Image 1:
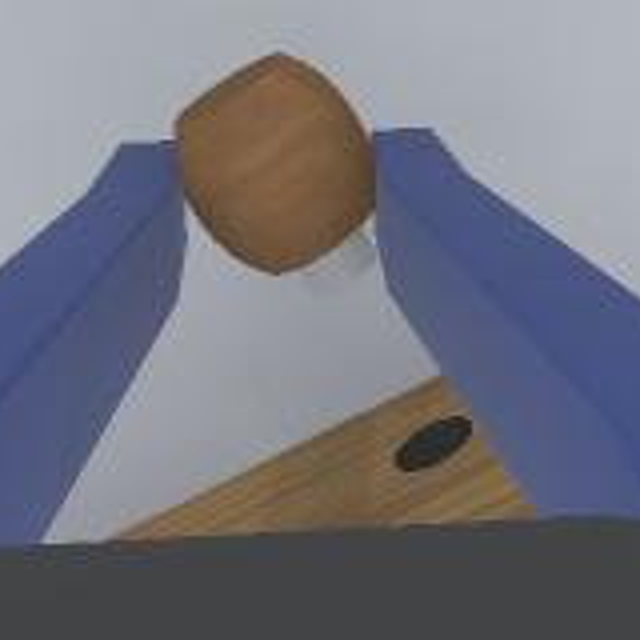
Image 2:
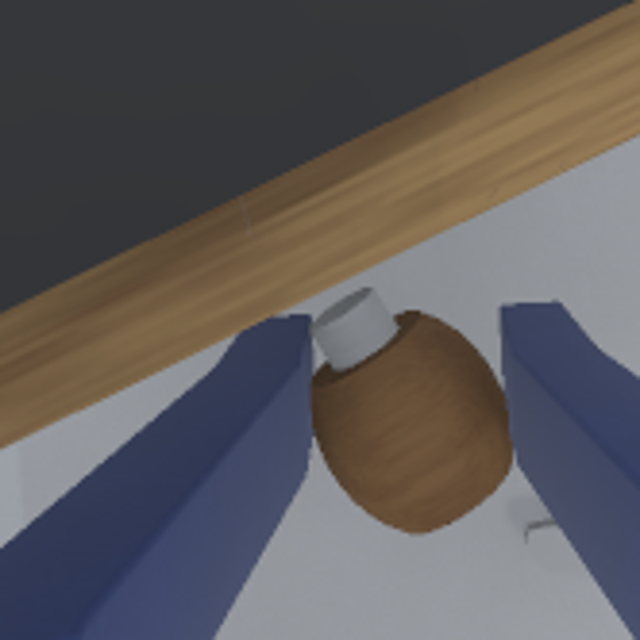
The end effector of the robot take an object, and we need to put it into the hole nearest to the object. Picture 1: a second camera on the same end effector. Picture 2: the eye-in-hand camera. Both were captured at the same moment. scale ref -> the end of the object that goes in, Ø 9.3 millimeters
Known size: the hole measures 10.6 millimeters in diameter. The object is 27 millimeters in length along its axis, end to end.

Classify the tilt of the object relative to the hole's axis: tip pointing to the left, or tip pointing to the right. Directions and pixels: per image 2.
left
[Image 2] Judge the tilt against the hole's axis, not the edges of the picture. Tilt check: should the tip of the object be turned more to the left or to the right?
right
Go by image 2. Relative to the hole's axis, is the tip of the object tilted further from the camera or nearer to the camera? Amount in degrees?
further, 1.2°
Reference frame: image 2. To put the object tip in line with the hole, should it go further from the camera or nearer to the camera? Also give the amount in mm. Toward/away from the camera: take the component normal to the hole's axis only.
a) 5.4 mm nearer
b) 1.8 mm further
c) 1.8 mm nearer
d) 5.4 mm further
b
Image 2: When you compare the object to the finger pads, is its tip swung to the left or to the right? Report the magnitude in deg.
left, 29.1°
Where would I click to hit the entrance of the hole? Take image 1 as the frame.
(433, 443)
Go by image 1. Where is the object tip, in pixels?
(345, 274)
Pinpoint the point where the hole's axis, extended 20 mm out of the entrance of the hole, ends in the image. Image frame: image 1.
(361, 299)
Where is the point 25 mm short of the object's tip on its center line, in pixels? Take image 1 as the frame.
(237, 102)
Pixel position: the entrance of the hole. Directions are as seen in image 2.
(251, 129)
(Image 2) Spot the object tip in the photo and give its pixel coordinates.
(340, 308)
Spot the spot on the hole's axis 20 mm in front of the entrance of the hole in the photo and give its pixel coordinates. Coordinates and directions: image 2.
(324, 274)
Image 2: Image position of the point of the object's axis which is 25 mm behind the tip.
(449, 479)
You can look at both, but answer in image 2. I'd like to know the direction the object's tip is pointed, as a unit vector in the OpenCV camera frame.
[-0.53, -0.85, -0.04]
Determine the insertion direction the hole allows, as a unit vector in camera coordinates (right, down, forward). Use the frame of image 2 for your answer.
[-0.44, -0.89, -0.05]
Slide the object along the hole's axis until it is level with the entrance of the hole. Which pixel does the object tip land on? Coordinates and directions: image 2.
(250, 131)
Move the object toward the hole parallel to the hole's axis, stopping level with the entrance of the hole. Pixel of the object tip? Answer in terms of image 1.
(433, 450)
